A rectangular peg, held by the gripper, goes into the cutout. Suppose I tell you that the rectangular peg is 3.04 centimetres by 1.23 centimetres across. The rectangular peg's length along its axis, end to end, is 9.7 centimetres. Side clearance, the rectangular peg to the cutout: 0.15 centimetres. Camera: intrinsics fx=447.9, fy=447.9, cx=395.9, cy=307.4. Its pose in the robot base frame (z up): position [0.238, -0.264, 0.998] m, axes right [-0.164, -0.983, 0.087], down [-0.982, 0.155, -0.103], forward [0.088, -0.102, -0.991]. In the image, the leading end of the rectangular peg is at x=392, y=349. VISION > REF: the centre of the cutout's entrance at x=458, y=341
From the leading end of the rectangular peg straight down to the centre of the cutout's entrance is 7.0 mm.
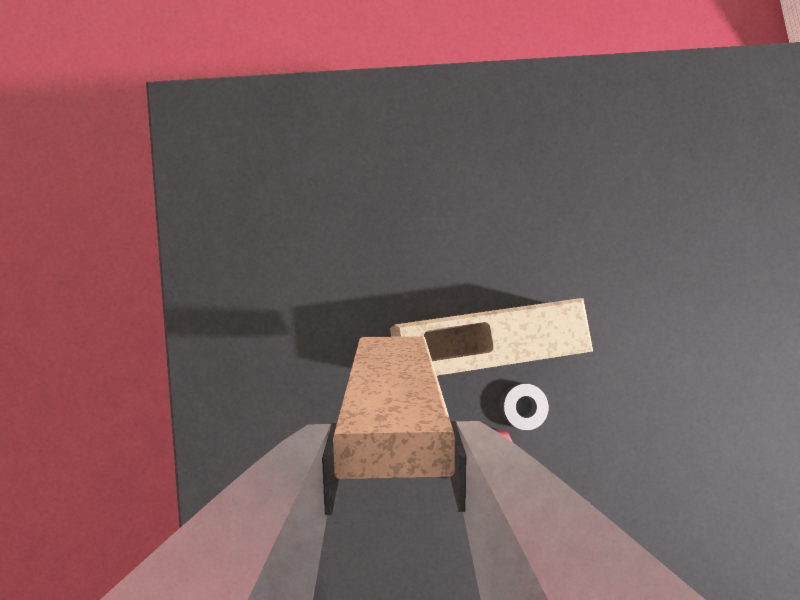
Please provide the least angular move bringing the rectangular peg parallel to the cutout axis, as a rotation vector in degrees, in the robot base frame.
[7, 16, 0]

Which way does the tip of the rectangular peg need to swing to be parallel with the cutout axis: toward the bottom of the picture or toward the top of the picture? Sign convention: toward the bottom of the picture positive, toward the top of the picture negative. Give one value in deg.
16

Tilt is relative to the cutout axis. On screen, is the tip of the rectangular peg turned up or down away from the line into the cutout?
up

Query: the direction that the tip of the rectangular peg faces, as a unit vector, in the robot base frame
[0.27, -0.12, -0.96]

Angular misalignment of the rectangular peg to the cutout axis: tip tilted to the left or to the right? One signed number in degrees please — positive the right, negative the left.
4

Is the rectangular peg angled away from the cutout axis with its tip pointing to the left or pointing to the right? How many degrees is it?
right, 4 degrees

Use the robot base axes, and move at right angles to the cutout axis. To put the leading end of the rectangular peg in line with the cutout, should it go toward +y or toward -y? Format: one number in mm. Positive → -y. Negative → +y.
33

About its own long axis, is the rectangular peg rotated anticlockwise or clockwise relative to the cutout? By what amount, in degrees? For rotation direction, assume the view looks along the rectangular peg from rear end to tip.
clockwise, 7 degrees

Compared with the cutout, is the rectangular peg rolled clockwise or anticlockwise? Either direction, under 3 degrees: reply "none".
clockwise

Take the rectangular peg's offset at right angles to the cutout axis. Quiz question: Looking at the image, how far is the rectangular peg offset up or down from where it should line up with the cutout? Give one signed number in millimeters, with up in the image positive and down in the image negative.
-4 mm

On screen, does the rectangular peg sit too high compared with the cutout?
No

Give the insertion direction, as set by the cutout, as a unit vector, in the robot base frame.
[0.00, 0.00, -1.00]
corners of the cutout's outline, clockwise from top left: x=423, y=330, x=489, y=321, x=494, y=351, x=427, y=362
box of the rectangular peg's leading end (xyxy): [359, 336, 425, 362]
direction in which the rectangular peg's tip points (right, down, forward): [-0.01, -0.18, 0.98]
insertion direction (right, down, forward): [-0.09, 0.10, 0.99]
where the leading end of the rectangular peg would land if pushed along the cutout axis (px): x=391, y=349
